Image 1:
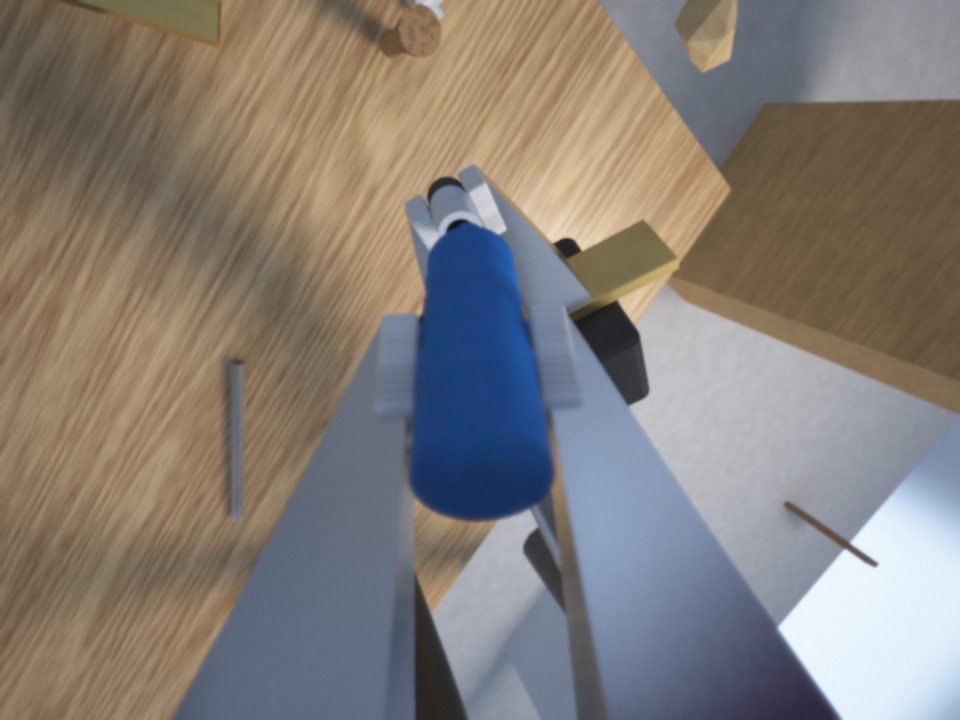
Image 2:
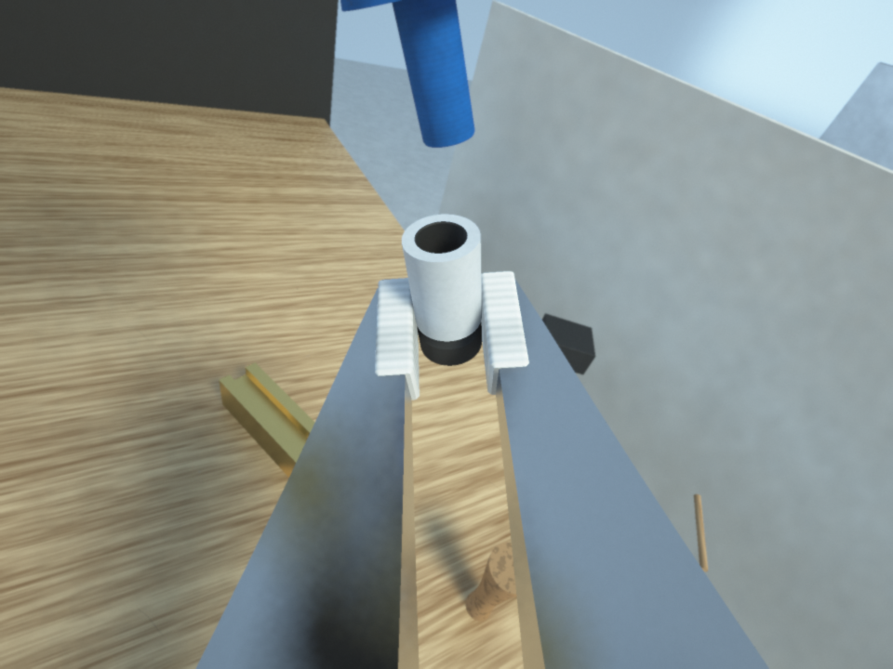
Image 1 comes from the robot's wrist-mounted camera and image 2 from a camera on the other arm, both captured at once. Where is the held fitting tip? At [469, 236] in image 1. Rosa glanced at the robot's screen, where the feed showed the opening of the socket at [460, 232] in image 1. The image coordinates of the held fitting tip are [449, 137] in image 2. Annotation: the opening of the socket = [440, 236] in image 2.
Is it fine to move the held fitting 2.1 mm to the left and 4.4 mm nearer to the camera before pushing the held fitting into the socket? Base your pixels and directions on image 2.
No. Swing the held fitting's back end 7° to the right and 7° nearer to the camera, pivoting on its tip. Then make that move, and slide it straight in.
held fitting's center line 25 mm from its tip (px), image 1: [472, 294]
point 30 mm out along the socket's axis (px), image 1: [486, 303]
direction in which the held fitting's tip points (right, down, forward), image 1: [-0.04, -0.62, 0.78]
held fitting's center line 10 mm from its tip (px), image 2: [431, 43]
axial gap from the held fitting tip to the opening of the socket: 11.4 mm
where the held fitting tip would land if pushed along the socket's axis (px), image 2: [454, 217]
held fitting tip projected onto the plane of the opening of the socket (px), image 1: [460, 213]

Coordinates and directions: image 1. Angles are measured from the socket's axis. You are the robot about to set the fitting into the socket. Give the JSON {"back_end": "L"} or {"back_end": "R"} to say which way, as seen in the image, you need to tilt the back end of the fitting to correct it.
{"back_end": "R"}

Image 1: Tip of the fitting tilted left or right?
Right
